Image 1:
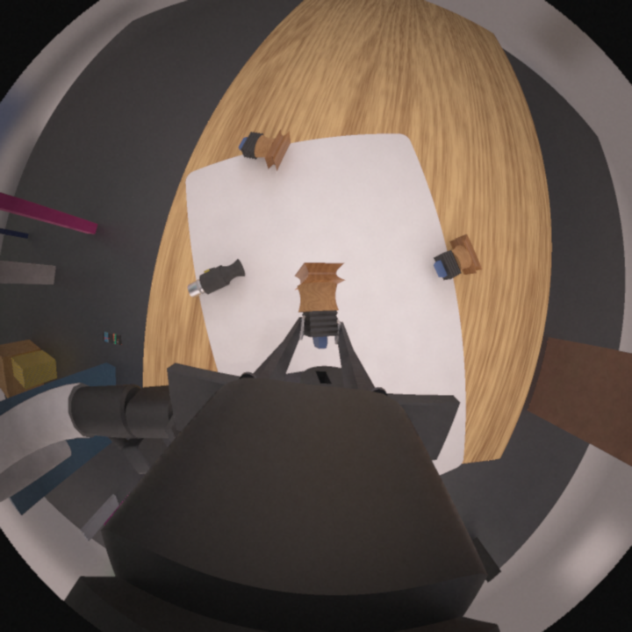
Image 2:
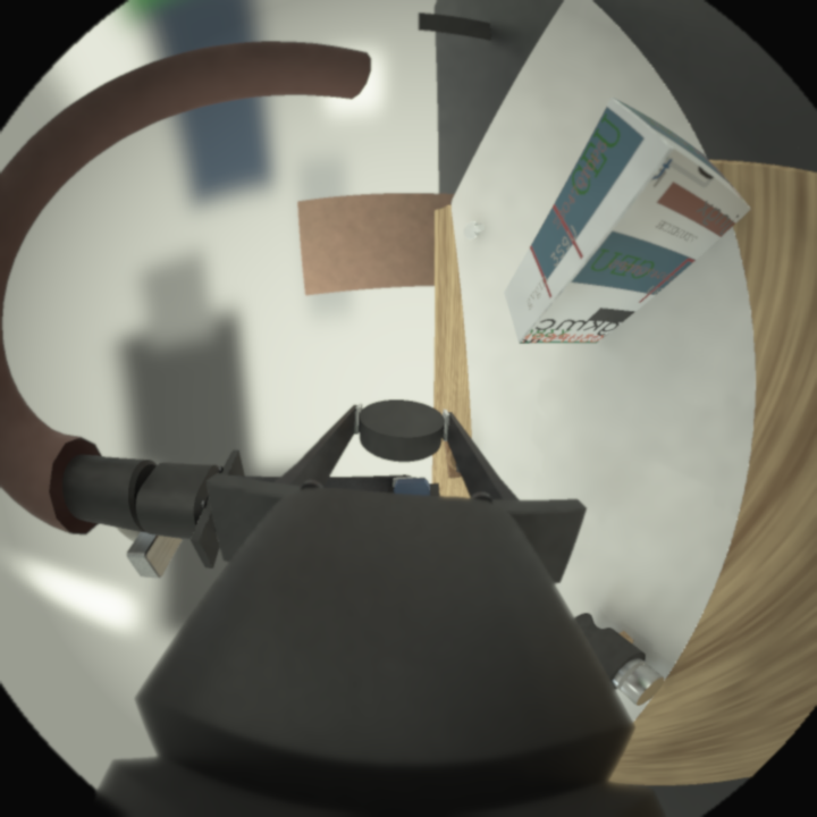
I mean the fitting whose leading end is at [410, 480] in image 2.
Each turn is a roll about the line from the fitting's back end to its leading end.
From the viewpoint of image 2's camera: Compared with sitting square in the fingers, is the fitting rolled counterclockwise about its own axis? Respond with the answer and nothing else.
no
